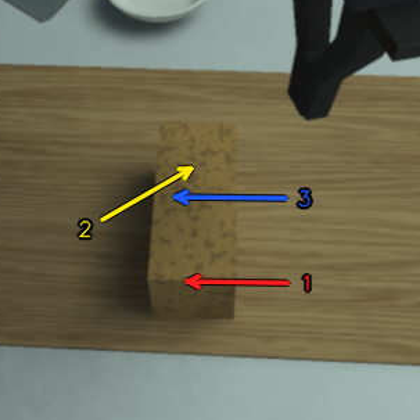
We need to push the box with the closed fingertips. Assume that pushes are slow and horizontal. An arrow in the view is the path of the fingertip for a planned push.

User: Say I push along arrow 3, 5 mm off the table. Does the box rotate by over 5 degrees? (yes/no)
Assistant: yes
